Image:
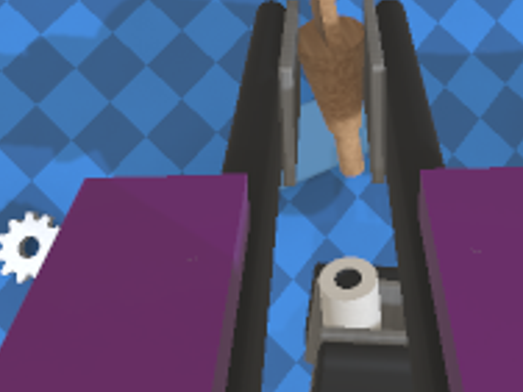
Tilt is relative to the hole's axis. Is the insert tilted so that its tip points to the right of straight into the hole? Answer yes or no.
yes
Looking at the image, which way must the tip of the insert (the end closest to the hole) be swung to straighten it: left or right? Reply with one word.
left
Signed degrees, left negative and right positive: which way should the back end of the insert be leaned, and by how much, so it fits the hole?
+4.1°
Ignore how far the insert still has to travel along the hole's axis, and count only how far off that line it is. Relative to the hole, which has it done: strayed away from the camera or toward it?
away
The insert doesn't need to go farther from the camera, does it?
No, it doesn't.
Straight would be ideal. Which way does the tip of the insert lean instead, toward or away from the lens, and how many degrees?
Away from the lens, 4.7°
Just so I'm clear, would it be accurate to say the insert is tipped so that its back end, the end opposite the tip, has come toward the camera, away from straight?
Yes
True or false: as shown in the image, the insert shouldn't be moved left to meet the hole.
False
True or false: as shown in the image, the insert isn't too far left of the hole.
True
